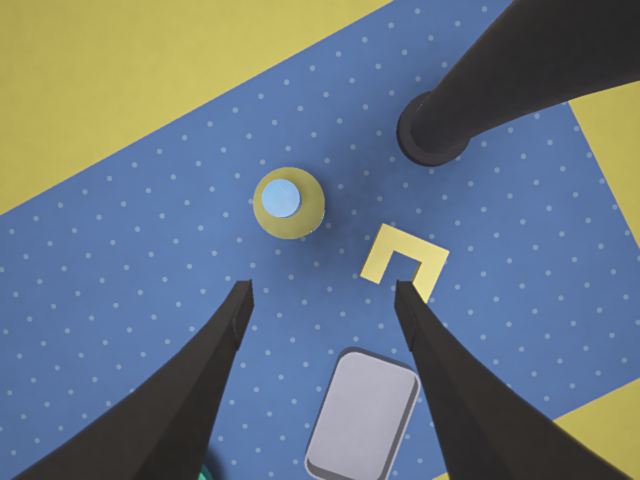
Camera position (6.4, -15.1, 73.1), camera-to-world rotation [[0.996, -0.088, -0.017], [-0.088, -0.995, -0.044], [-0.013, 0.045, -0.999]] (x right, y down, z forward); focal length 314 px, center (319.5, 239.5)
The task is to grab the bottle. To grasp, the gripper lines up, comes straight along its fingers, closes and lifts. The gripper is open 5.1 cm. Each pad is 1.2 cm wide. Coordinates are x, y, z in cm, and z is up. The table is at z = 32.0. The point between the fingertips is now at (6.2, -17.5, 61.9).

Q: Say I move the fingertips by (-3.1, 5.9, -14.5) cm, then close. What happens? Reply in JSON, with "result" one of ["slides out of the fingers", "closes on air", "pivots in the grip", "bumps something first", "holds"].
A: {"result": "holds"}

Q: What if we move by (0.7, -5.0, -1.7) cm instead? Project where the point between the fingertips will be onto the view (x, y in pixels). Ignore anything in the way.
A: (352, 401)

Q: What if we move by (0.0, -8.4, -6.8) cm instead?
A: (336, 409)

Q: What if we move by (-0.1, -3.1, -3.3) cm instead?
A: (328, 342)

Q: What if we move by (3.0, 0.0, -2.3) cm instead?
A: (393, 275)

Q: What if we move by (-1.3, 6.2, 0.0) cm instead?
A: (271, 122)

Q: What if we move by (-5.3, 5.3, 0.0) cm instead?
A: (163, 157)

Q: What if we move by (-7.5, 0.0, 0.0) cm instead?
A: (119, 310)

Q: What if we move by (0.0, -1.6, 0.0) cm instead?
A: (327, 336)
